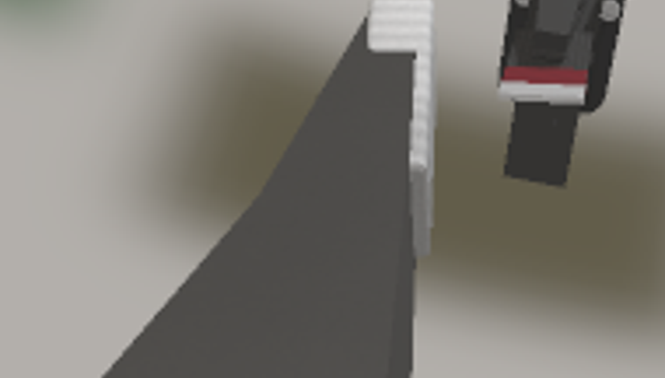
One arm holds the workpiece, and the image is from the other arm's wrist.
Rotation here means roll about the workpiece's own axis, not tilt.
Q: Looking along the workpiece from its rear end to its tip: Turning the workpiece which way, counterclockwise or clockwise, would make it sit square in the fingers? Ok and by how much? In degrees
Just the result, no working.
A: 8.4 deg counterclockwise
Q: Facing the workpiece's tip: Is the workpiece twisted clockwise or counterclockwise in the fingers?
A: Counterclockwise
